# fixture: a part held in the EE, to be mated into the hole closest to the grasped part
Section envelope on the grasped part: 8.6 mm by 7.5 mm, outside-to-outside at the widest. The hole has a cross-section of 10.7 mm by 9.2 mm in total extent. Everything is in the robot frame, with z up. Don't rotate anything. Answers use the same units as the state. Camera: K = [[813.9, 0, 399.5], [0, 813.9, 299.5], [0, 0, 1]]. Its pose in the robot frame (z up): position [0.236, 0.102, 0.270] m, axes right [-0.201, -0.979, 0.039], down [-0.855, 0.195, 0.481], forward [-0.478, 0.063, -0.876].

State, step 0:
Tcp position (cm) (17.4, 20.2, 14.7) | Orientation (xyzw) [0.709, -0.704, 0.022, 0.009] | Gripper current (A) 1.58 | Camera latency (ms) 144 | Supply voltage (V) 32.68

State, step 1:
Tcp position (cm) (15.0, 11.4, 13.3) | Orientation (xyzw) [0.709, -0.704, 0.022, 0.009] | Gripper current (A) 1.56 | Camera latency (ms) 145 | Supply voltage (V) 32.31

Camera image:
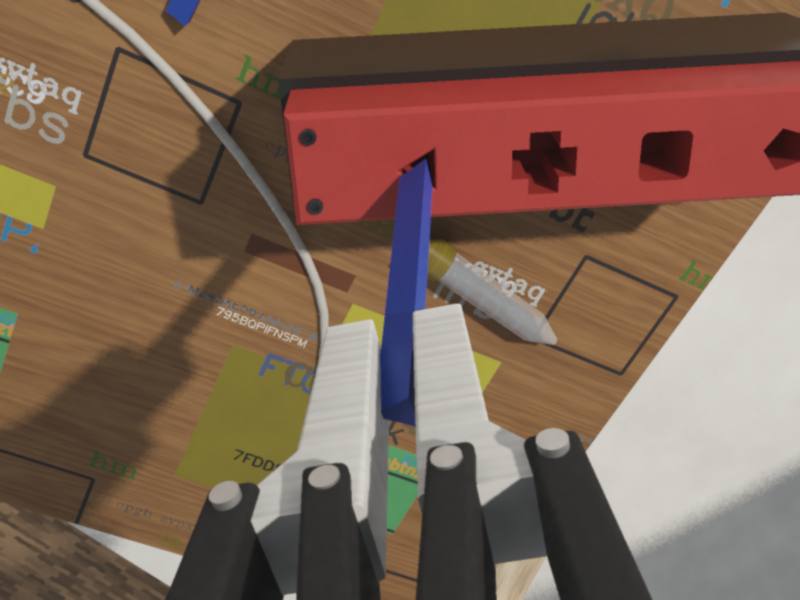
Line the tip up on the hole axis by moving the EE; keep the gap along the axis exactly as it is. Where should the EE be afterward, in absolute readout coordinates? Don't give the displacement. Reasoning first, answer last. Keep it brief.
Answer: Now at (15.0, 11.4, 13.3)
Move by (0.0, -0.1, 0.0)
x: 15.0 + 0.0 = 15.0
y: 11.4 - 0.1 = 11.3
z: 13.3 + 0.0 = 13.3
So: (15.0, 11.3, 13.3)
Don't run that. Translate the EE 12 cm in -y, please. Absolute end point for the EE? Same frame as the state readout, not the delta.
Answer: (15.0, -0.6, 13.3)
